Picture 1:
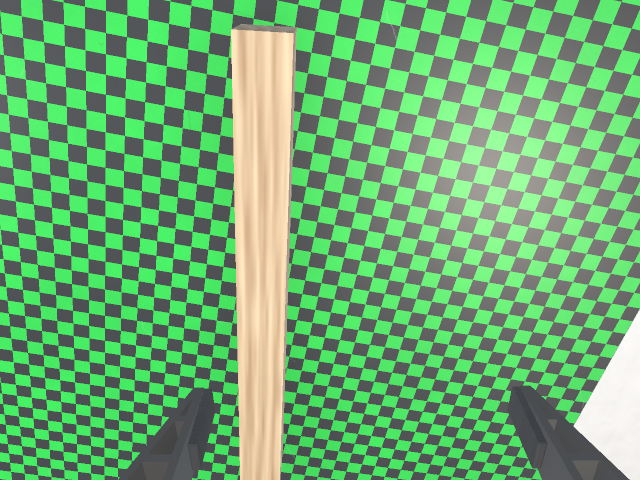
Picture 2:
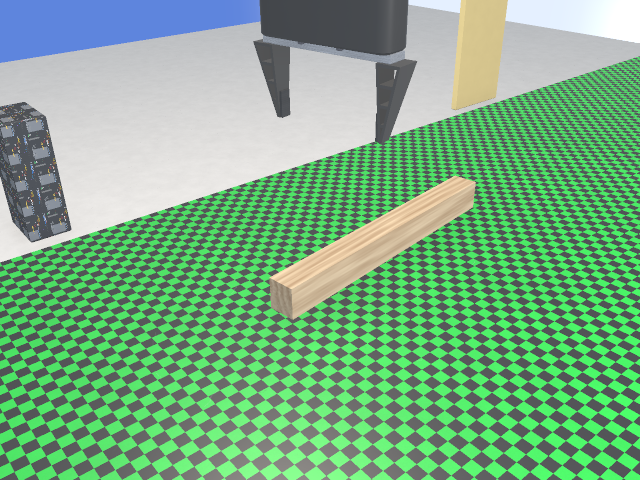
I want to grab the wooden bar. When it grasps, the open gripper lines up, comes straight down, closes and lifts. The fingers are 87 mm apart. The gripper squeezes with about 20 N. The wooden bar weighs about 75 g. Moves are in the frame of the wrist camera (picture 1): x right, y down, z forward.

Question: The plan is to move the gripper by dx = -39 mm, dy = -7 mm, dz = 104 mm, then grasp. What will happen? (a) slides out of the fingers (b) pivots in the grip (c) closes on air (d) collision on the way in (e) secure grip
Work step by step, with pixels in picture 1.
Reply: Open fingertips: (179, 319) and (354, 318)
Their height above the table: 6 mm
Way in: clear.
The fingers overlap it by 19 mm from their tips.
Width at the pads: 21 mm
Once gripped, the pads press on it head-on.
Weight: about 75 g
Center of mass: (263, 295), 18 mm horizontally from the middle of where it's gripped
The pads can hold that.
Answer: e

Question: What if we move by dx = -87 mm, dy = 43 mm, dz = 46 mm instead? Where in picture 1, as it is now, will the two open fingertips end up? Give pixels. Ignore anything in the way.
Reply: (12, 473) and (237, 472)

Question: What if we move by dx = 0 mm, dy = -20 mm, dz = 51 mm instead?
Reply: (240, 308) and (461, 306)

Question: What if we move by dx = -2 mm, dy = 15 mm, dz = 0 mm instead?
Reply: (205, 451) and (500, 449)

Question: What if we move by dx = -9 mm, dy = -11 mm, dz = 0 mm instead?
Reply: (183, 362) and (478, 360)
